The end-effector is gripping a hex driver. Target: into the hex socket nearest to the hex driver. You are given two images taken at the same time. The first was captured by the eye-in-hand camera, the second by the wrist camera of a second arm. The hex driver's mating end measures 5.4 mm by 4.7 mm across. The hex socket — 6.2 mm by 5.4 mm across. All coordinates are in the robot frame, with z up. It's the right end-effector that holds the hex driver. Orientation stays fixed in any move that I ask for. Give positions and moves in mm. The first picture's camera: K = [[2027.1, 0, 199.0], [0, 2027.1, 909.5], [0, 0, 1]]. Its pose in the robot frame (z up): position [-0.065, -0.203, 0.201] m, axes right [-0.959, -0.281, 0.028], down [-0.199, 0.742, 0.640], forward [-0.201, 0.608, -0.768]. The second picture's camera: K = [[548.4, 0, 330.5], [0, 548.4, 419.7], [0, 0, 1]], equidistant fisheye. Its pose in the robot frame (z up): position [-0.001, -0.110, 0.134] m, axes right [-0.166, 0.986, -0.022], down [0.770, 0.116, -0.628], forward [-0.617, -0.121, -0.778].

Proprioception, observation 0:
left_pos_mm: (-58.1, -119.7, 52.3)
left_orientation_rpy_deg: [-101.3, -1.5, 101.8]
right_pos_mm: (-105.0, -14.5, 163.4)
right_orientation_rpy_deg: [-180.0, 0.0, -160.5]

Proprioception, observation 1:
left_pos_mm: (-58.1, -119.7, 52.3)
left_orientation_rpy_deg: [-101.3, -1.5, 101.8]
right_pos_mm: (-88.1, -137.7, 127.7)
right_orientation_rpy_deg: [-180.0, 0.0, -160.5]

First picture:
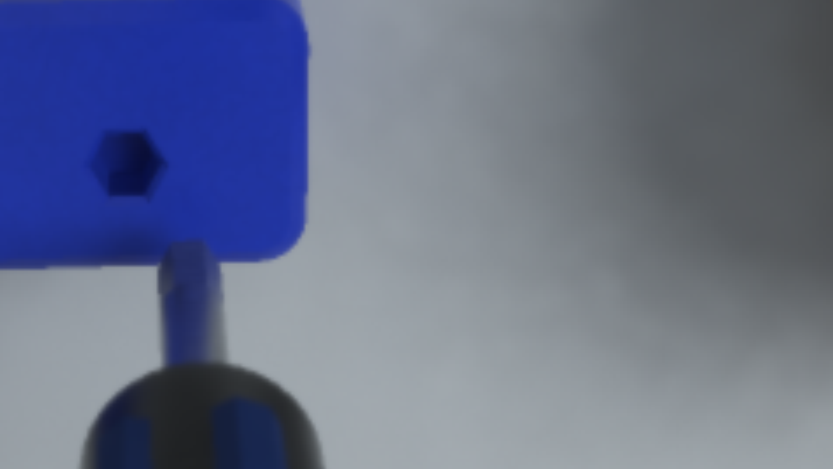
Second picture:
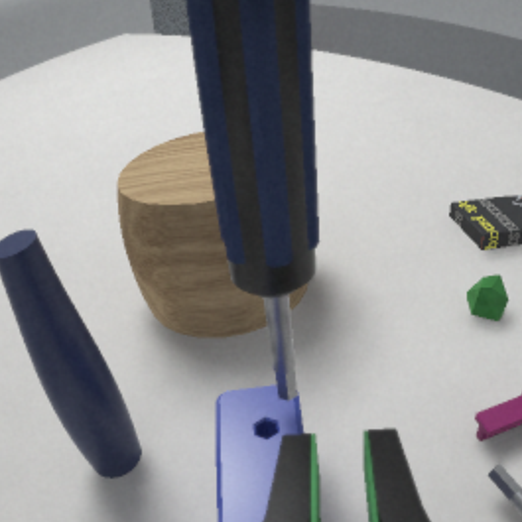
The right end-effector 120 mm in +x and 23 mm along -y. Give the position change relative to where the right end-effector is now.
(120.0, -23.0, 0.0)

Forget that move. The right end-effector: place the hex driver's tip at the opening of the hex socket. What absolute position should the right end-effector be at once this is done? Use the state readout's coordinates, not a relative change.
(-81.2, -142.2, 121.7)

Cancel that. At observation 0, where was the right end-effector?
(-105.0, -14.5, 163.4)

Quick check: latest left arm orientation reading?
[-101.3, -1.5, 101.8]
